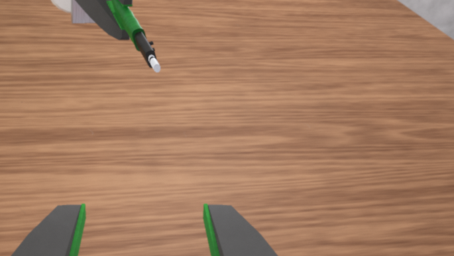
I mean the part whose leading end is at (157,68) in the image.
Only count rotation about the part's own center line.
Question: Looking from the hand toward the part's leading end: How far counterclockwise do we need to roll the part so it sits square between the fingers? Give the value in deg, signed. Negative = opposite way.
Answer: 20
